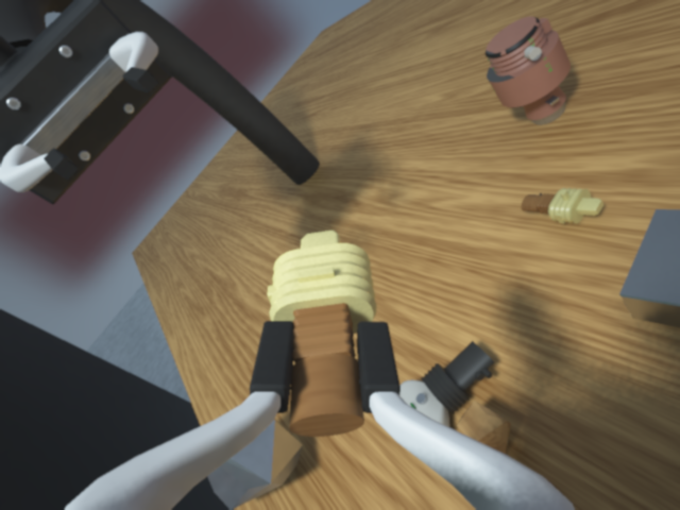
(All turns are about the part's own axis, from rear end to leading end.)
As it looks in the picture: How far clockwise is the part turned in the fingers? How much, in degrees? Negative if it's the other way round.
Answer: -10

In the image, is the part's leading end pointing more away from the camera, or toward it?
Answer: Away

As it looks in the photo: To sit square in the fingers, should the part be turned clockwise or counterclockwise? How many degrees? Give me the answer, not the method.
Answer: Clockwise, 10°

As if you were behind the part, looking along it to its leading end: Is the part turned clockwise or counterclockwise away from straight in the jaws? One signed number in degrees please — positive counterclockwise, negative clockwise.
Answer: 10

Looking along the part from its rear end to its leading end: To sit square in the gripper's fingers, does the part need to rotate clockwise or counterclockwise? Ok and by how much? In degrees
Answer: Clockwise, 10°
